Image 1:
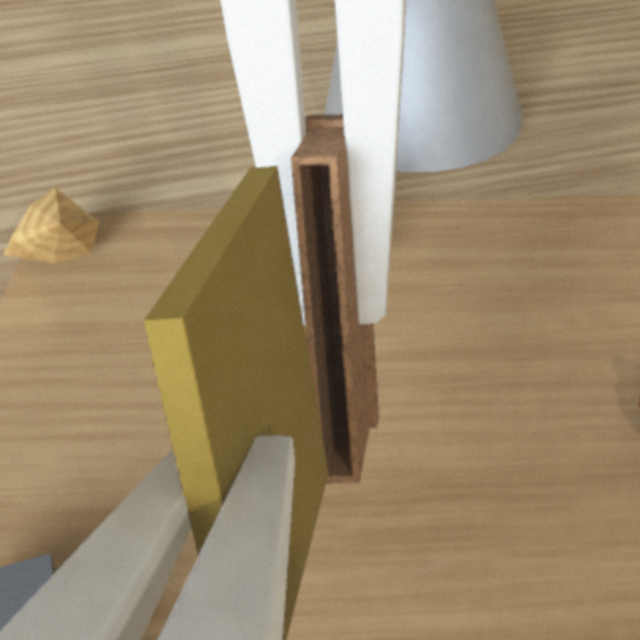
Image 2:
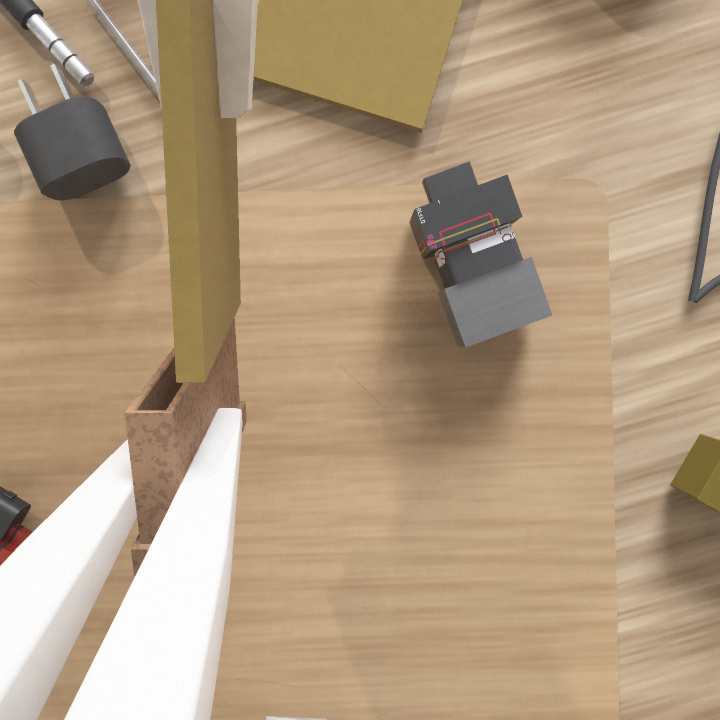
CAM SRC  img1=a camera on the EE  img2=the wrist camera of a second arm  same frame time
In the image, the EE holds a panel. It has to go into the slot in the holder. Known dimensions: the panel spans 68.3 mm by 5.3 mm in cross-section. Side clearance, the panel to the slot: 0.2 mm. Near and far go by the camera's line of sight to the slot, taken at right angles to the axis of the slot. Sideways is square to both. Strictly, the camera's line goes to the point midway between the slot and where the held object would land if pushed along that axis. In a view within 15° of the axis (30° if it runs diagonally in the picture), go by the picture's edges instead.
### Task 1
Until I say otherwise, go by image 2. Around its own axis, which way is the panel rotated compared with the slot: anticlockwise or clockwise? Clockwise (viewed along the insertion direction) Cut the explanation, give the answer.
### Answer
anticlockwise
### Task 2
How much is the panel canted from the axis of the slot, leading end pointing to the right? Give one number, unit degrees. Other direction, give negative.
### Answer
-2
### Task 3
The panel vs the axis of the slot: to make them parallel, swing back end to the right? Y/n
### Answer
no
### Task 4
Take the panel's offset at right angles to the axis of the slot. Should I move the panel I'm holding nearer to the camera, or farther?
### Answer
I should move it farther.
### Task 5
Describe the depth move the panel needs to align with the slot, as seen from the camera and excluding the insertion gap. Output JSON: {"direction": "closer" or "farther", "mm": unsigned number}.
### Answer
{"direction": "farther", "mm": 3.2}
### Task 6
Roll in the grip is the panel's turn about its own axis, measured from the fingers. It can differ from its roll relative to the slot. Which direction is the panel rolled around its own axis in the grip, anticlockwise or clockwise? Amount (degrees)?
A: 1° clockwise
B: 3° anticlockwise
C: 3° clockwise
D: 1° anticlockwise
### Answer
B
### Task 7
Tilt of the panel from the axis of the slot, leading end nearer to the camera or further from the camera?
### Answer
nearer
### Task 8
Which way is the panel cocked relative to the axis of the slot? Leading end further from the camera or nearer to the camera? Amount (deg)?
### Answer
nearer, 3°
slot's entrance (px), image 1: (327, 330)
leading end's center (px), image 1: (292, 330)
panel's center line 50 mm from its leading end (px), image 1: (240, 462)
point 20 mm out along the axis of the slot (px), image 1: (314, 369)
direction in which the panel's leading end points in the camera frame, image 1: [0.02, -0.43, 0.90]
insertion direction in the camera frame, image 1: [0.00, -0.38, 0.93]
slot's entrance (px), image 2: (190, 350)
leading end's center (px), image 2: (215, 335)
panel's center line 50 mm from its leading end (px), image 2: (206, 106)
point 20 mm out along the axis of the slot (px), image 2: (183, 267)
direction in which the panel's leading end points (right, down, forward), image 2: [-0.03, 0.96, 0.29]
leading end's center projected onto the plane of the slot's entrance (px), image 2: (216, 353)
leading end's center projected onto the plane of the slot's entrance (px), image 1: (295, 322)
